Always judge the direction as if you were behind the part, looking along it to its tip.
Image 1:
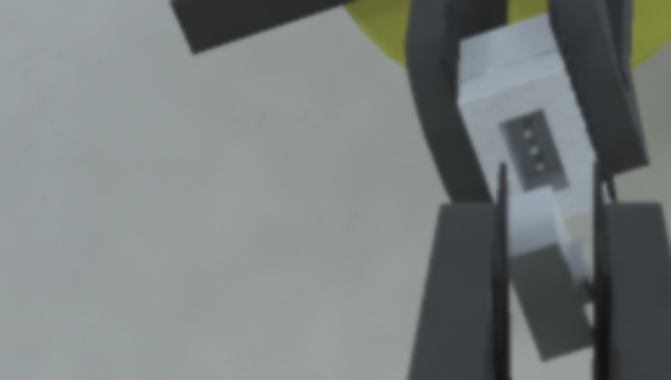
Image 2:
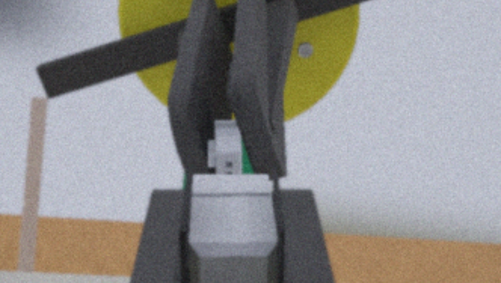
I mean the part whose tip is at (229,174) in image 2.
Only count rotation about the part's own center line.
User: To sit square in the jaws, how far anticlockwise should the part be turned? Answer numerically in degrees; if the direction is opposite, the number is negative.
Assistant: -18
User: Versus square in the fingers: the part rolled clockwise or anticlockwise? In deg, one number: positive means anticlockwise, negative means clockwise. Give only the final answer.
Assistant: +18
